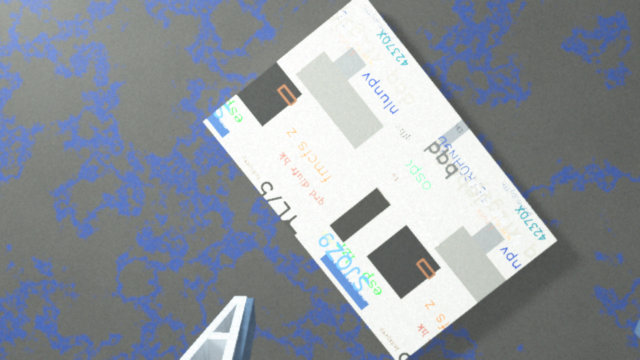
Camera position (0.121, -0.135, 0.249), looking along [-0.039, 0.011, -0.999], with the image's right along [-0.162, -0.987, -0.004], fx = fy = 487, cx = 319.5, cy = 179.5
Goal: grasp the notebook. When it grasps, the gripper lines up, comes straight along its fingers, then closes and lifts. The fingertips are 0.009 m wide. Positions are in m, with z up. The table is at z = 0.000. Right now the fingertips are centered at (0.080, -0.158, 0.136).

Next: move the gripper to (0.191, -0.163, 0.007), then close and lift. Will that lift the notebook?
No.
